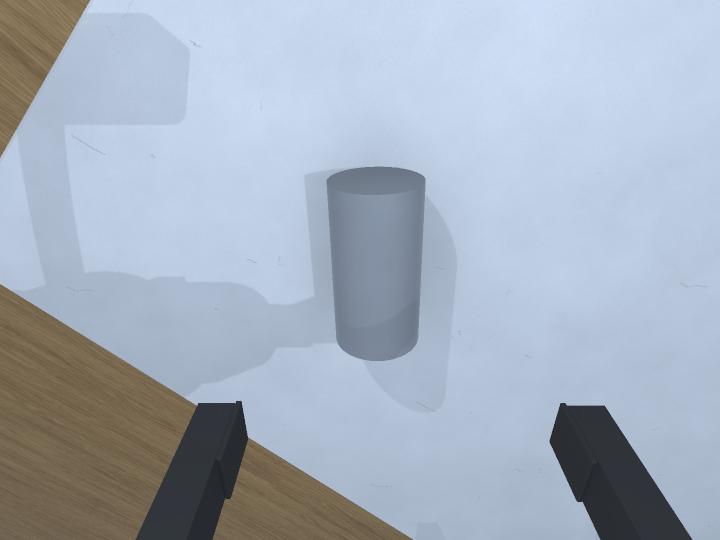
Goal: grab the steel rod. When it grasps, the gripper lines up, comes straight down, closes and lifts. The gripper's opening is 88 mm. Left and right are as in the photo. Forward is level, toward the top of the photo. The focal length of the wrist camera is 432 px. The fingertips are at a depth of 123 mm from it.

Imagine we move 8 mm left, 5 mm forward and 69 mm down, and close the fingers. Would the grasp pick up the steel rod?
No.

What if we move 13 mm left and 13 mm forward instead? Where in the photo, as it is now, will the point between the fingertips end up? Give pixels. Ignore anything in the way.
(354, 385)

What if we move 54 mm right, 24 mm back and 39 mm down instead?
(529, 388)

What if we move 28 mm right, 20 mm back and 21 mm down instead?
(472, 415)

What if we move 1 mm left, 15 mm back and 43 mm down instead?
(388, 363)

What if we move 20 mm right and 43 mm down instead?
(446, 331)

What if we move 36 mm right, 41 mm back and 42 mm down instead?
(475, 415)

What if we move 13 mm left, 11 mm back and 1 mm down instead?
(354, 444)
